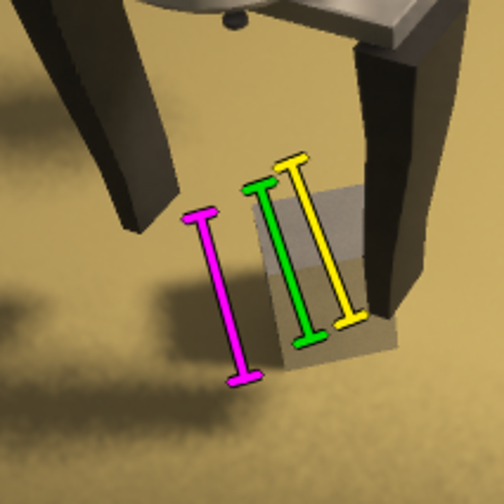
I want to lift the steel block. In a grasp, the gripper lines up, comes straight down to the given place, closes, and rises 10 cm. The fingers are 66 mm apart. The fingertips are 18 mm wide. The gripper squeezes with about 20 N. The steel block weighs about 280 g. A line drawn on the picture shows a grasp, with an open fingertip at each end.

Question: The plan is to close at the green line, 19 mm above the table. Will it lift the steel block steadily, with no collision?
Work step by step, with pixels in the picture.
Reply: Open fingertips: (259, 186) and (310, 339)
Way in: clear.
The fingers overlap it by 20 mm from their tips.
Width at the pads: 29 mm
Once gripped, the pads press on it head-on.
Weight: about 280 g
Center of mass: (326, 278), 11 mm horizontally from the middle of where it's gripped
The pads can hold that.
Answer: Yes
